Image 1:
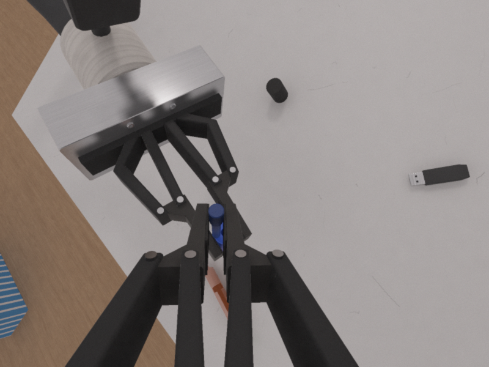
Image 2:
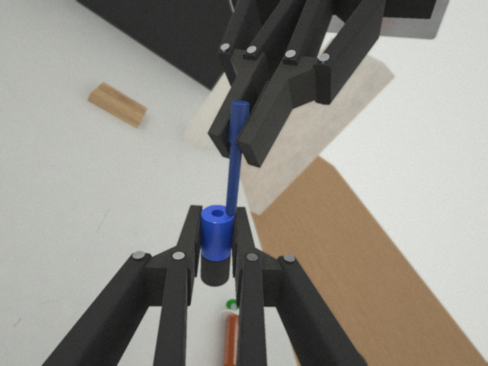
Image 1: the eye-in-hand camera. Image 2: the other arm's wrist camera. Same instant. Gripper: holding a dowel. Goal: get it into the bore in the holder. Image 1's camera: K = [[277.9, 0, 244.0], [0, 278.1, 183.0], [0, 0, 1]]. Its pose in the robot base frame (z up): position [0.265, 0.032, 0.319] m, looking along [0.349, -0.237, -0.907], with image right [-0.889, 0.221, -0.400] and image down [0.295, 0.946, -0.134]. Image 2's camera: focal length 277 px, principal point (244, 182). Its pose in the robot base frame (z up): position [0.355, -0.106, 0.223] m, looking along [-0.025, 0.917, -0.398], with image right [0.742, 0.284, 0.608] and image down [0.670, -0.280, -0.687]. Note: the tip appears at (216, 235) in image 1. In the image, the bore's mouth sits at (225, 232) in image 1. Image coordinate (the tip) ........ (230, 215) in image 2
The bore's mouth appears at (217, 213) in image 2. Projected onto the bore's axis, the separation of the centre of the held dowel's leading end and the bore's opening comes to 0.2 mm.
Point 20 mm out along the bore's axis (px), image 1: (226, 224)
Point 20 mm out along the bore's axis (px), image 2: (219, 178)
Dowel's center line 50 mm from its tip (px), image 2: (239, 117)
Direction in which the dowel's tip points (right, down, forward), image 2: [-0.10, 0.89, 0.44]
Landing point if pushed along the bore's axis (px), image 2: (230, 215)
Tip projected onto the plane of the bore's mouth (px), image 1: (216, 235)
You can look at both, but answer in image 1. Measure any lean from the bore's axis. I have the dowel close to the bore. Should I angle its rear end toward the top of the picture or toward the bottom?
Top
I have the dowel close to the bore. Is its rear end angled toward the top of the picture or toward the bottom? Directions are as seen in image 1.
Bottom
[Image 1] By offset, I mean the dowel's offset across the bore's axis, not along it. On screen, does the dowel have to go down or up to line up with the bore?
Up
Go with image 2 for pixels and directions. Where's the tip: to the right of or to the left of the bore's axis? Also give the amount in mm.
Right, 7 mm
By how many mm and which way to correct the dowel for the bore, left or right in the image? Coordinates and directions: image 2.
7 mm left
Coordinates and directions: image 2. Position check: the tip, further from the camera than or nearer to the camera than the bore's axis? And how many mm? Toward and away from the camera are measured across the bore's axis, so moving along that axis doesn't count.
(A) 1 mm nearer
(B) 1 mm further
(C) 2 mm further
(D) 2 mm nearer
D
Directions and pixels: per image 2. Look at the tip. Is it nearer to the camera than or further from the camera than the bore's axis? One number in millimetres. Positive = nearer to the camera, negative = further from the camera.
2
